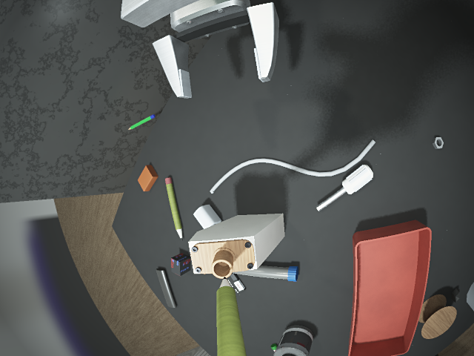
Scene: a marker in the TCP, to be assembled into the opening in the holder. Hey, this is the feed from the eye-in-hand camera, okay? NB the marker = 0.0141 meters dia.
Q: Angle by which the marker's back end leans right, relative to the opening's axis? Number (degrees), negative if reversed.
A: 6

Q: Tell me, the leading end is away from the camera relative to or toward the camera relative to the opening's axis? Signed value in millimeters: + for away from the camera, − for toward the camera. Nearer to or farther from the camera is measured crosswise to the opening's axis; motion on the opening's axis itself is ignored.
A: 3.5

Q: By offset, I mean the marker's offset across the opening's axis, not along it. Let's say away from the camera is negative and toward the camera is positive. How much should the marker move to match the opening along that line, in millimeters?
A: +3.5 mm

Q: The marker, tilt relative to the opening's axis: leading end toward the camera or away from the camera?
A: toward

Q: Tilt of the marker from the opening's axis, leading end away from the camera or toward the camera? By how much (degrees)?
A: toward, 2°
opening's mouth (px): (221, 269)
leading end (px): (224, 277)
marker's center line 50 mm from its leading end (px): (227, 314)
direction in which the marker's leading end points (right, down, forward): [-0.09, -0.02, 1.00]
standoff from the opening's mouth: 7.9 mm
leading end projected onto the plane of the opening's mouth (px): (225, 273)
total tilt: 6°
